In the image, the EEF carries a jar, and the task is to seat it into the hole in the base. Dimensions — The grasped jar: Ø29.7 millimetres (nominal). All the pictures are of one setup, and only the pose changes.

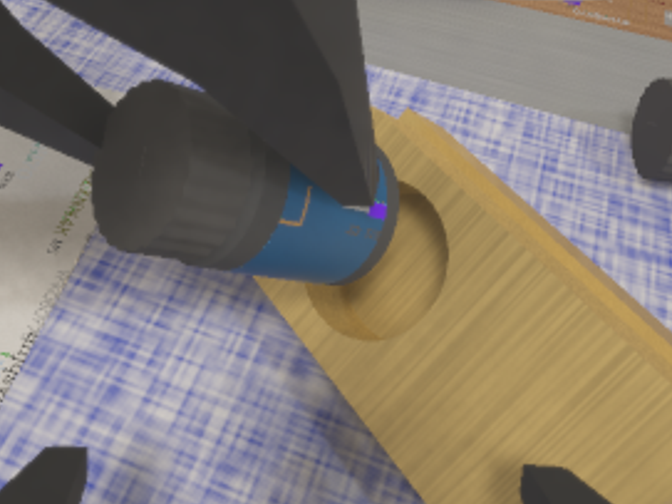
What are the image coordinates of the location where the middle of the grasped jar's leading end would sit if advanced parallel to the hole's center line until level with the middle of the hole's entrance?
(376, 221)

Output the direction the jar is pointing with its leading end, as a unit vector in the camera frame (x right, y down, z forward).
[0.75, 0.17, 0.63]

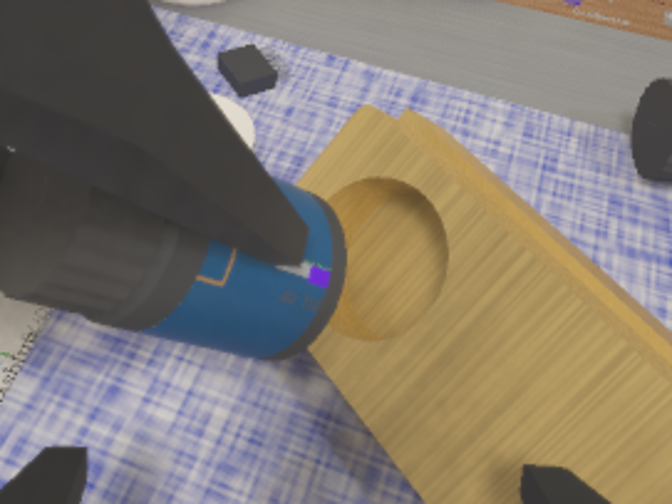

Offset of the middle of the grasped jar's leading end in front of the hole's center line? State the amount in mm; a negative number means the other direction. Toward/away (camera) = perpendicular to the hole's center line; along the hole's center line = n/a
4.3

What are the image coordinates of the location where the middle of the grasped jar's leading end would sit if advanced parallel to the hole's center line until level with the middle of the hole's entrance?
(381, 295)

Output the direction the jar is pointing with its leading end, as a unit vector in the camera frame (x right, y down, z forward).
[0.74, 0.29, 0.61]

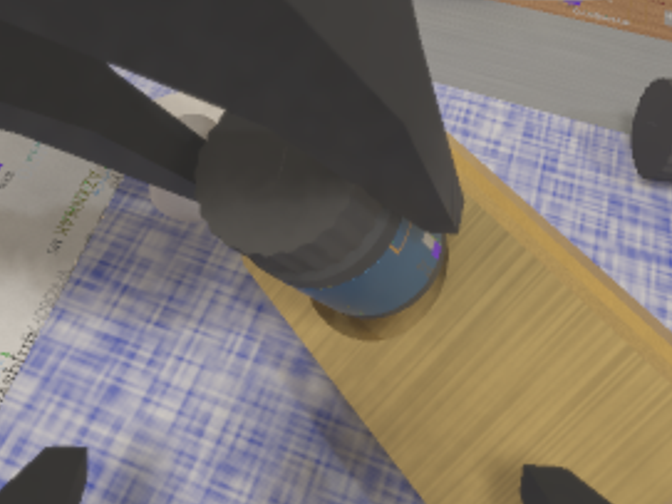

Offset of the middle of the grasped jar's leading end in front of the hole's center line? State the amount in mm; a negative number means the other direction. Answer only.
1.9

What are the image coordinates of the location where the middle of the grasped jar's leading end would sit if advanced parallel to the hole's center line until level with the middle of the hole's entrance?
(381, 249)

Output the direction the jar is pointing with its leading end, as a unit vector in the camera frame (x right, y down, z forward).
[0.45, 0.32, 0.83]
